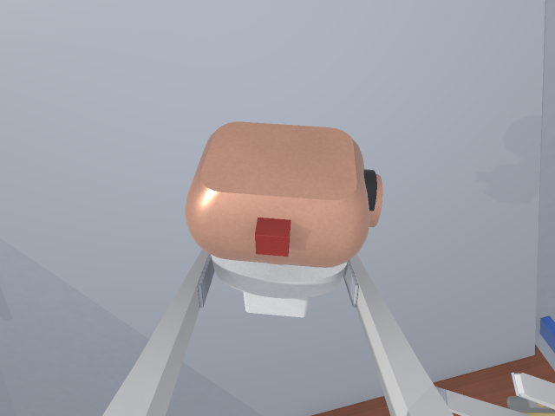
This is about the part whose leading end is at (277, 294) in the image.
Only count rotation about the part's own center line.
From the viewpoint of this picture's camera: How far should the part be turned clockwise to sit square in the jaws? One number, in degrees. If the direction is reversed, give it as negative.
-5

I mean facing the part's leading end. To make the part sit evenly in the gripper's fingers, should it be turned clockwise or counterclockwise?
clockwise

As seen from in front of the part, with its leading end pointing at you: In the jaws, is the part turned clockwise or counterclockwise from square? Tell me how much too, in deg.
counterclockwise, 5 degrees
